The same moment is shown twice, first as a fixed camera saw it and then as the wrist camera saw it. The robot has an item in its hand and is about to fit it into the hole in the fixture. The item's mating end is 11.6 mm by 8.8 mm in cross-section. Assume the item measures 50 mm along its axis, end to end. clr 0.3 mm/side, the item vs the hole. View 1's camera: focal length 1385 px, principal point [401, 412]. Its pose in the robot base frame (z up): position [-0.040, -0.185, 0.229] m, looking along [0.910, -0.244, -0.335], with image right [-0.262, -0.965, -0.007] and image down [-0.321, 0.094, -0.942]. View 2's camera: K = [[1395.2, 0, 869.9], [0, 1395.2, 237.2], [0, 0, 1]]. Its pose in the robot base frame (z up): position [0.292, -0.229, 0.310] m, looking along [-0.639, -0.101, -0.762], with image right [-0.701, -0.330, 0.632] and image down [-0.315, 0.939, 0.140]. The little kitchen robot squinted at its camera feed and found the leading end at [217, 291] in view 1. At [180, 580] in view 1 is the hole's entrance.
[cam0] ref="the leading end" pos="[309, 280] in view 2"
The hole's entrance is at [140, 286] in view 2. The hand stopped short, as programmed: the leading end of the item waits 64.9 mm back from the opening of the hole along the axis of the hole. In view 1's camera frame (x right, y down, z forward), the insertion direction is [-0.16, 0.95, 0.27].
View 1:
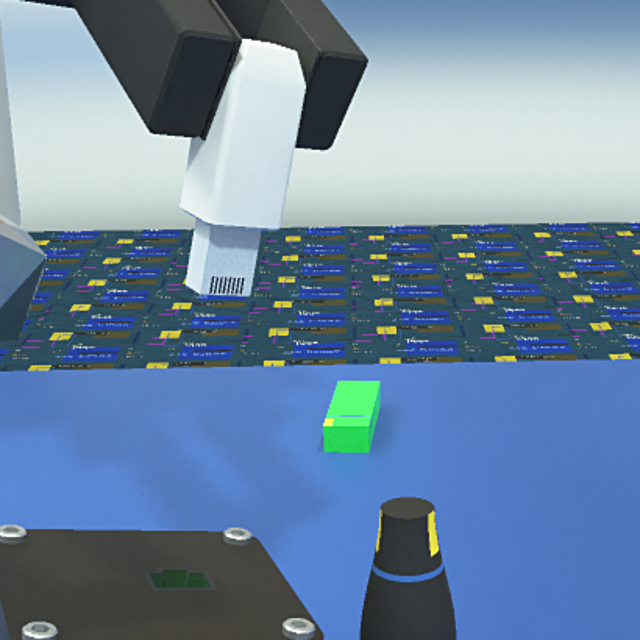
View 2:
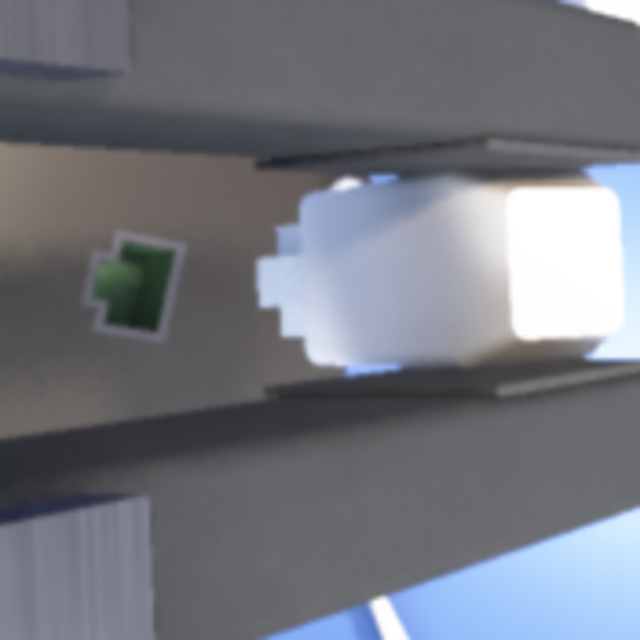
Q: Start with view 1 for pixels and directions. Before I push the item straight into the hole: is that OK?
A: Not yet. Swing the item's tail end 2° to the left and 2° away from the viewer, pivoting on its leading end. Turn it 14° clockwise, as seen from its tail end. Then push it straight in.
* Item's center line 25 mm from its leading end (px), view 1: [237, 171]
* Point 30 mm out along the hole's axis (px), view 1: [196, 451]
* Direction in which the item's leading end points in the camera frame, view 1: [-0.20, 0.93, 0.30]
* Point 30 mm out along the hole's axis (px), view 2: [206, 284]
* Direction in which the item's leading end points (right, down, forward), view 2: [-0.71, 0.05, 0.71]
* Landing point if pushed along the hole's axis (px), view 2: [141, 286]
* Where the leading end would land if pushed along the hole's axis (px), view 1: [180, 581]
